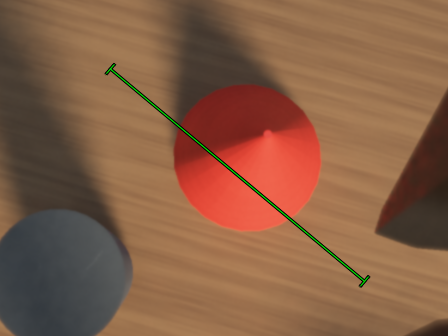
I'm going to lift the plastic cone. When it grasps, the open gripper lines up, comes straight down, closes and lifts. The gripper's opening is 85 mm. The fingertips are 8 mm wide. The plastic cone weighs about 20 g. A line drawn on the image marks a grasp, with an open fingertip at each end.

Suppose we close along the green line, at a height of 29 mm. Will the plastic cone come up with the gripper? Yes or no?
No
